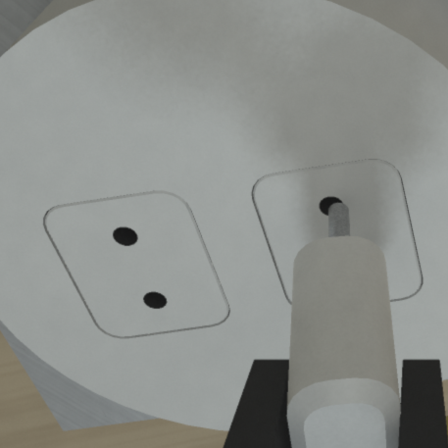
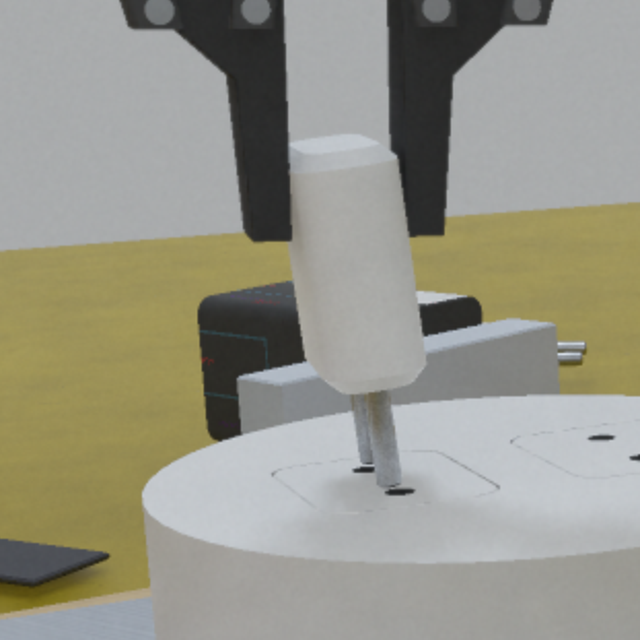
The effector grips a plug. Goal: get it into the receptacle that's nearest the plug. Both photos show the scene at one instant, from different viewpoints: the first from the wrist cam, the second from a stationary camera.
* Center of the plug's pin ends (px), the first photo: (341, 244)
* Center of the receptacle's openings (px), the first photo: (340, 240)
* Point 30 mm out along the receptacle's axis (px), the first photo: (331, 340)
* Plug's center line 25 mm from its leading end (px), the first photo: (344, 326)
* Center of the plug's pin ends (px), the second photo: (381, 473)
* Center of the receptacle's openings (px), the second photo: (382, 480)
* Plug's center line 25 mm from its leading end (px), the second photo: (360, 332)
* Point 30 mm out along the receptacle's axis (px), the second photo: (371, 309)
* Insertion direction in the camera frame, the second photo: [0.05, 0.97, 0.23]
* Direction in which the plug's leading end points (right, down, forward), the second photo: [0.12, 0.96, 0.24]
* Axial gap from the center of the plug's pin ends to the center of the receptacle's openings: 1.2 mm
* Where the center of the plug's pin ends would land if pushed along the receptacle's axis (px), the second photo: (381, 480)
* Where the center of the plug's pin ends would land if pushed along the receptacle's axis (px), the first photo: (341, 240)
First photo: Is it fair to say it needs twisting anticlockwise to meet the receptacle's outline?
Yes
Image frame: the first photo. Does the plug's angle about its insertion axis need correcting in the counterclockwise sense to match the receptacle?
Yes.
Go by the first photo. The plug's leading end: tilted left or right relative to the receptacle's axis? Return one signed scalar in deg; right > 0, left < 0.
-4
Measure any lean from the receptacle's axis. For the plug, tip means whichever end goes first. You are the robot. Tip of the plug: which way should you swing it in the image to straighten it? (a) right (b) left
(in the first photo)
a
